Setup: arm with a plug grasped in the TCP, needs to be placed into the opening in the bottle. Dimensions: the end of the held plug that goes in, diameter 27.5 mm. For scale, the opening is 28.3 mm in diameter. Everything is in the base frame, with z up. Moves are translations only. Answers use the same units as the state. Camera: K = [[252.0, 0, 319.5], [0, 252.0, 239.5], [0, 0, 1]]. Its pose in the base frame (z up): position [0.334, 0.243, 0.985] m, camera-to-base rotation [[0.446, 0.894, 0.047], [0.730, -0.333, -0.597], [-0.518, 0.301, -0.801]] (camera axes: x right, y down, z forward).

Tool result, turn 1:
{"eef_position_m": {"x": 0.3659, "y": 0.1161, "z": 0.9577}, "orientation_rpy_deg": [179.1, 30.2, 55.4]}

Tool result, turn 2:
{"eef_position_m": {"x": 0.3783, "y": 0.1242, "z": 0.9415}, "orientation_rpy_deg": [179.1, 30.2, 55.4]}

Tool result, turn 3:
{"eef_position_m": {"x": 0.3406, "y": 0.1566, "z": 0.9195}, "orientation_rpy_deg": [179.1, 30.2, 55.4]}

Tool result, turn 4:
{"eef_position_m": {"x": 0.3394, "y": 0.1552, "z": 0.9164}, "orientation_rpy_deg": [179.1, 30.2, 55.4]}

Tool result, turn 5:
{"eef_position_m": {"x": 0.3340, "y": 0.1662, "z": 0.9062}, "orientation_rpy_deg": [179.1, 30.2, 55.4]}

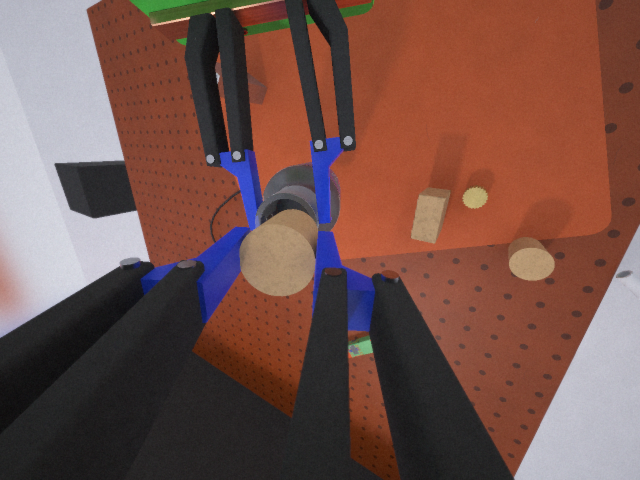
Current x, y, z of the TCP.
{"x": 0.3340, "y": 0.1662, "z": 0.9062}
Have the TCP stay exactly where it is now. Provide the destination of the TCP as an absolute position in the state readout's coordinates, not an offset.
{"x": 0.3340, "y": 0.1662, "z": 0.9062}
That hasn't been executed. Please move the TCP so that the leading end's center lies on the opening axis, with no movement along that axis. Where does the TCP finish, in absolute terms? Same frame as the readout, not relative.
{"x": 0.3295, "y": 0.1629, "z": 0.9087}
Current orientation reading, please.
[179.1, 30.2, 55.4]
